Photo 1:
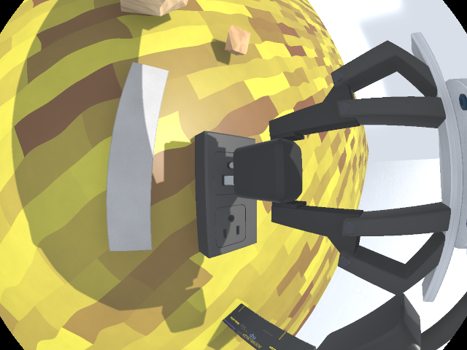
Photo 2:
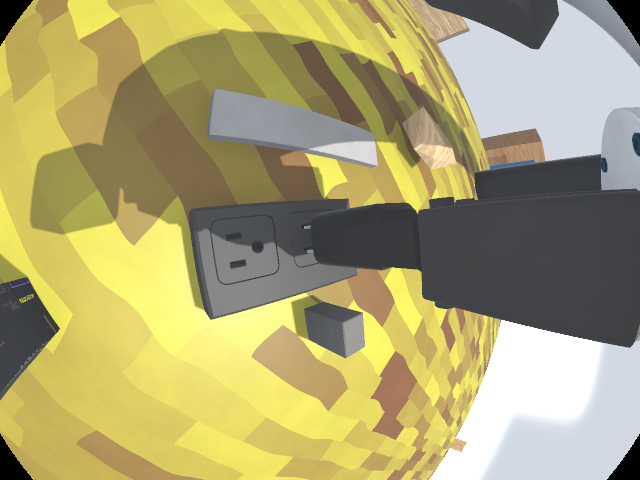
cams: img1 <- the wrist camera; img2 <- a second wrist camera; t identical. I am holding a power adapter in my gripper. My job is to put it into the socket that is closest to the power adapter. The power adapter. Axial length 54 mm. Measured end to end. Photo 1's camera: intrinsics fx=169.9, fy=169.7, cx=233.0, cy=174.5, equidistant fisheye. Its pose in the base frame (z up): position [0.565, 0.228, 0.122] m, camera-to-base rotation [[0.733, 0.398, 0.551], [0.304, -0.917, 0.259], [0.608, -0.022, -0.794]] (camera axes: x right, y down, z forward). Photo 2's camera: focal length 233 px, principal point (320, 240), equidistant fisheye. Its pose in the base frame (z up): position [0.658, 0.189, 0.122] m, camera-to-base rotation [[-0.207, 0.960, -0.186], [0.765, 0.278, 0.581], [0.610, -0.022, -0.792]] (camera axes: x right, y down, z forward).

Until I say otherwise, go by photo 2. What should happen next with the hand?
It's lined up and straight, so guide it straight in.

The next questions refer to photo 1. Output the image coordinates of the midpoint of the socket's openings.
(230, 173)

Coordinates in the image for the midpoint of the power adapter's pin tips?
(231, 173)

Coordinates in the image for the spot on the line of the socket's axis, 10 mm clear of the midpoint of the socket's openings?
(238, 172)

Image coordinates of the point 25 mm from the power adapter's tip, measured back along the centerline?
(255, 172)

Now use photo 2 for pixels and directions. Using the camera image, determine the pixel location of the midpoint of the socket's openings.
(316, 236)

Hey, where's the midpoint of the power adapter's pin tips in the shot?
(317, 237)

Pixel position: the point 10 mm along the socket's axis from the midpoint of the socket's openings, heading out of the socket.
(327, 236)

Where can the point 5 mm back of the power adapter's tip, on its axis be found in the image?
(323, 237)

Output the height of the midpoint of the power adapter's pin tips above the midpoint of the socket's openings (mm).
1

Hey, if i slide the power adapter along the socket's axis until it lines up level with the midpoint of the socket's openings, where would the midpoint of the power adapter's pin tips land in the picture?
(316, 237)

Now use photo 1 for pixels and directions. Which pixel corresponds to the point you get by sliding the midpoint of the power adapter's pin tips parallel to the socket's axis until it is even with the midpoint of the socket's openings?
(230, 173)
